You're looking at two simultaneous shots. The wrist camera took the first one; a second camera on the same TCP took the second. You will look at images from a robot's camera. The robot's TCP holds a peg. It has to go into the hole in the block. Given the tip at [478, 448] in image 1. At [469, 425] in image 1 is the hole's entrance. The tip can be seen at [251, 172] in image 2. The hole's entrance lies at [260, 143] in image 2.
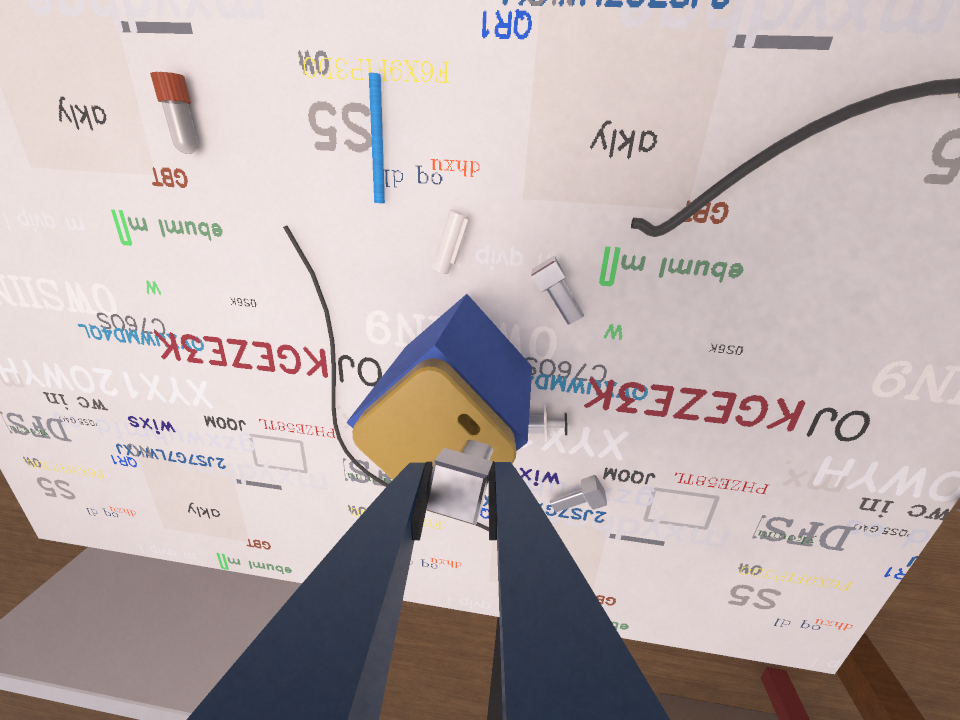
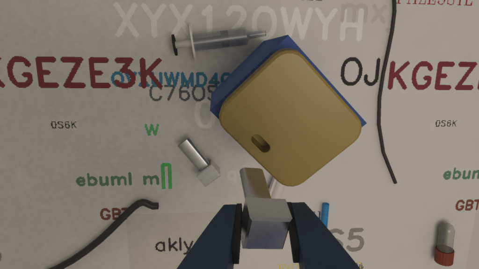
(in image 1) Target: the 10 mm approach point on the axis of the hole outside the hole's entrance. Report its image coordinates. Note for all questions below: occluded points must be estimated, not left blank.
[468, 435]

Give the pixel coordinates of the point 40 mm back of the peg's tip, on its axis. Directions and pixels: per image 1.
[456, 490]

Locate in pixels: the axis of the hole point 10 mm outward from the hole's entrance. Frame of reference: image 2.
[260, 150]

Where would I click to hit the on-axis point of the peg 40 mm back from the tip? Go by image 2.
[266, 230]

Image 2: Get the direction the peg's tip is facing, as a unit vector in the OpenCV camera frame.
[-0.13, -0.50, 0.86]

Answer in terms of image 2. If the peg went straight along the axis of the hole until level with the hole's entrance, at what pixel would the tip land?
[252, 150]

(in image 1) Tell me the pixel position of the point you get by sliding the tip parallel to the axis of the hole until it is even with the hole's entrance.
[479, 417]

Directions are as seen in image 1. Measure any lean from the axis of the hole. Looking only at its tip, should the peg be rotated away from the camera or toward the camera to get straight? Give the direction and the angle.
Toward the camera, 10°

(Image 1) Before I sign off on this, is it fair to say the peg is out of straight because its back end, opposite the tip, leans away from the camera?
No

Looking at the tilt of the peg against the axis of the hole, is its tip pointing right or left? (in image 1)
right

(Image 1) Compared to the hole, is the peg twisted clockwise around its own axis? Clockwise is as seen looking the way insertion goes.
no

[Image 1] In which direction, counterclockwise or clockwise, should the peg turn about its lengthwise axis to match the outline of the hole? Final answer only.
clockwise

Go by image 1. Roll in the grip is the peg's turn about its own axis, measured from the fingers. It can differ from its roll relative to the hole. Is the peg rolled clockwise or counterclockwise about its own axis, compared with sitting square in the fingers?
clockwise

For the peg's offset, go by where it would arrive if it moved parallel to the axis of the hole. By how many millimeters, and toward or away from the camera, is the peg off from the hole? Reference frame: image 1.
4.3 mm toward the camera.

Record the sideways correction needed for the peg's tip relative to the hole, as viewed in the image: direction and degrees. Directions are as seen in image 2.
Right, 10°

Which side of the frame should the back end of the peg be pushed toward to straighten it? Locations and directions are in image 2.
Left
